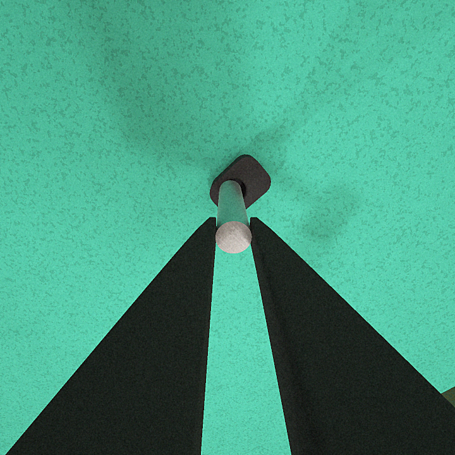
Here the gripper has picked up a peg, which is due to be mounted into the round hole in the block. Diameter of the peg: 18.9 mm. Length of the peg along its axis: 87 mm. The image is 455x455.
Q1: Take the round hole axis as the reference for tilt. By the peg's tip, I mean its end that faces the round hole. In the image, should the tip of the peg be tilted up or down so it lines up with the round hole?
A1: down

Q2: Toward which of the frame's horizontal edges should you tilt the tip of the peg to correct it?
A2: Toward the bottom edge

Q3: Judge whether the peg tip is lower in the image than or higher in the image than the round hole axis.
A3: higher

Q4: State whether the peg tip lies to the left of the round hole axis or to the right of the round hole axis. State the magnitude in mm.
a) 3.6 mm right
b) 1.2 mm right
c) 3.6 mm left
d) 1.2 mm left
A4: c

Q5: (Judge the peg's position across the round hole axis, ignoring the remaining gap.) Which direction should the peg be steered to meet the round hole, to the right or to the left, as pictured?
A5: It should be steered to the right.

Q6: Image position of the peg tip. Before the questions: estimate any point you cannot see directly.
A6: [230, 191]

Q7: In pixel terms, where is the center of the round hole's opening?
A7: [234, 191]

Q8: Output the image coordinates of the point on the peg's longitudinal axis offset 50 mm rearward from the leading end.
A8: [231, 212]

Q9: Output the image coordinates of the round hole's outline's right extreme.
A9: [246, 191]

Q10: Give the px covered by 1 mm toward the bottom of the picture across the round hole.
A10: 1.1

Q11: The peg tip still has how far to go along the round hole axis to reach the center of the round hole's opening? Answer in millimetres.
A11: Hard to tell from nearly end-on: probably 2 to 24 mm. A look from the side would settle it.

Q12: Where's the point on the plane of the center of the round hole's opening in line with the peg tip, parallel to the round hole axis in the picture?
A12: [230, 189]
